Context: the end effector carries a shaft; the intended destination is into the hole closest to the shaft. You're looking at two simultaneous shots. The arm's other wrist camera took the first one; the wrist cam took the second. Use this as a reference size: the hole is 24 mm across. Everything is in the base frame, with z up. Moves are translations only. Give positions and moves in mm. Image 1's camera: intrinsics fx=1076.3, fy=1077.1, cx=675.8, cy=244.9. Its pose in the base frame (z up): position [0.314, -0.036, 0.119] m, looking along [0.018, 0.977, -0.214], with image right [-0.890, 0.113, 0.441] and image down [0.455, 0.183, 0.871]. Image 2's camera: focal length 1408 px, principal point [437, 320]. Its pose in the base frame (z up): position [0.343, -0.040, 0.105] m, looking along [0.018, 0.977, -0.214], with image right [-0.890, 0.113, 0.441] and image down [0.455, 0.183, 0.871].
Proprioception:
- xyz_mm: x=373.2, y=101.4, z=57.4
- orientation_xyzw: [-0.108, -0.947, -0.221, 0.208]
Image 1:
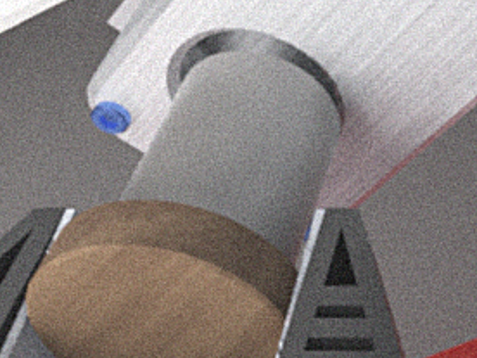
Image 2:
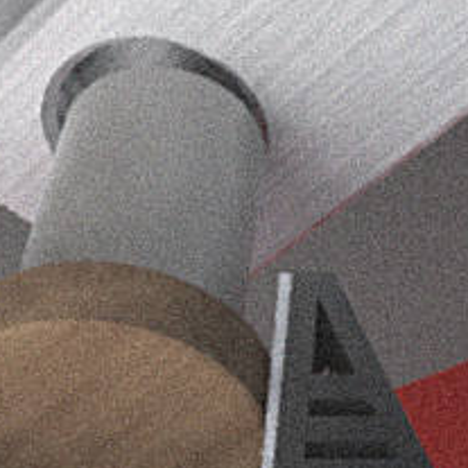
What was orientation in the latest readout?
[-0.108, -0.947, -0.221, 0.208]
